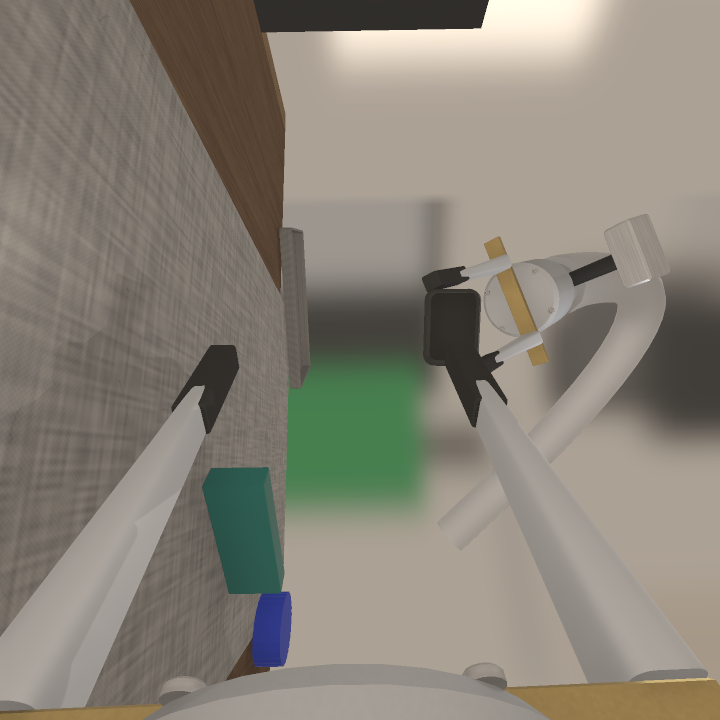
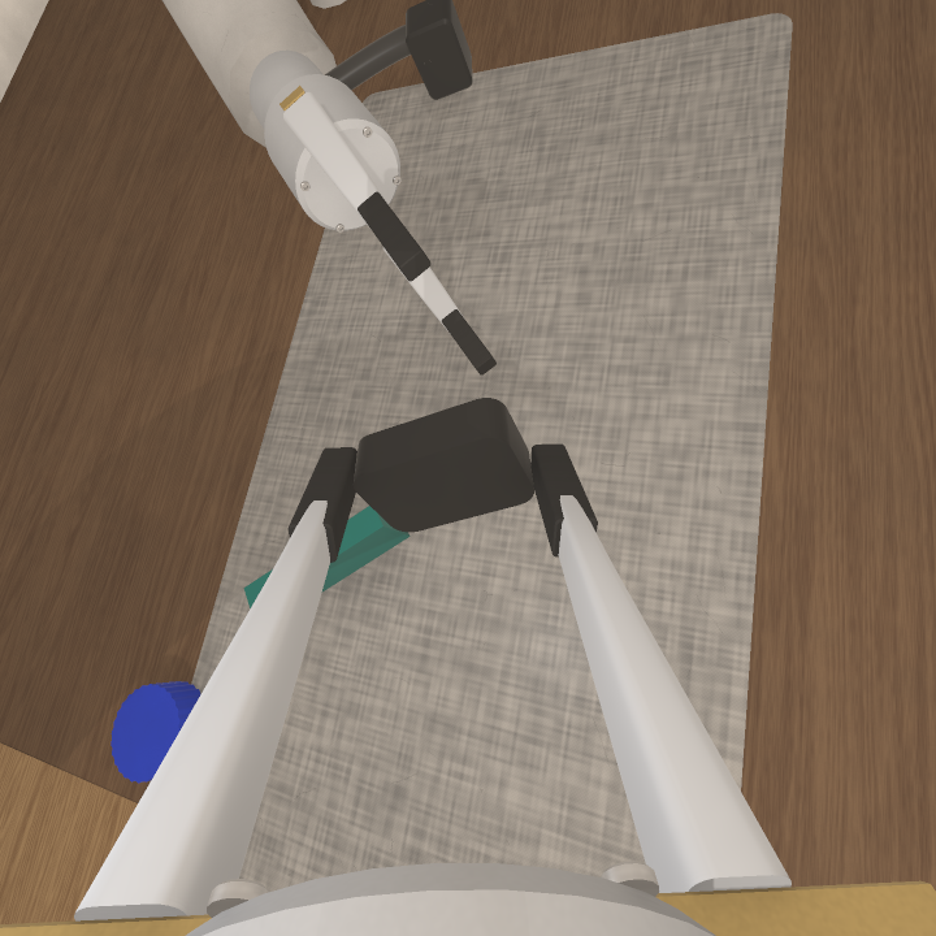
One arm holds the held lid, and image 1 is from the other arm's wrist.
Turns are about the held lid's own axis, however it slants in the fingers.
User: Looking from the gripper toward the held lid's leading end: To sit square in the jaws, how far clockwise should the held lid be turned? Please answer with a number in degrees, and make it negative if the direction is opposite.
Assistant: 24
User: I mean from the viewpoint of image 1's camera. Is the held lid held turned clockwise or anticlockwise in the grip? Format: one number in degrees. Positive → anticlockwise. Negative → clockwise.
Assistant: -24
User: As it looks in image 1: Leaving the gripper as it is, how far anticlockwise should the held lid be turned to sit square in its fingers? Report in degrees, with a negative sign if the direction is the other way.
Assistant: 24
